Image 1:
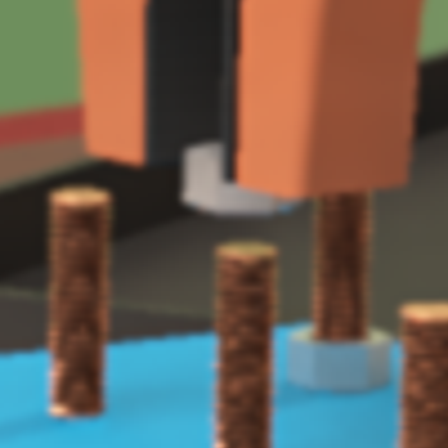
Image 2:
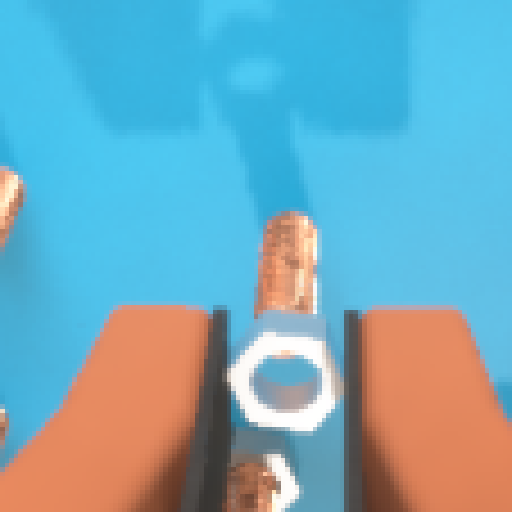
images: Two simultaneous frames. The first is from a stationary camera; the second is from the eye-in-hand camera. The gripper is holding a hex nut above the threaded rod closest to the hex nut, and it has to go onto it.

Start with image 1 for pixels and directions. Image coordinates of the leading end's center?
[243, 204]
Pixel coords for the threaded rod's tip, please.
[246, 249]
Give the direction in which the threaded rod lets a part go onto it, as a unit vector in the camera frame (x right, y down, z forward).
[-0.03, 0.99, 0.15]
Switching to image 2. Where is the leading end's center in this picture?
[288, 355]
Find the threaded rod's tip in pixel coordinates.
[282, 333]
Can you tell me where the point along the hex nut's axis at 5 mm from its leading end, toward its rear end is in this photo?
[286, 382]
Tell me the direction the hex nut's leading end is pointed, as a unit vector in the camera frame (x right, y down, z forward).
[0.01, -0.26, 0.96]
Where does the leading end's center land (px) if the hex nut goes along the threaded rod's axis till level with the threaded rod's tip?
[290, 333]
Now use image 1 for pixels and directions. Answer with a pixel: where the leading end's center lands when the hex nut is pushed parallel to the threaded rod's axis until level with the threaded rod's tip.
[242, 248]
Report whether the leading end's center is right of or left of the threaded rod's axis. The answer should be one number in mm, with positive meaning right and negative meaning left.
-0.4
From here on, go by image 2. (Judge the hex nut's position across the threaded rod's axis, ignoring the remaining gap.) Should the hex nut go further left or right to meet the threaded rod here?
left
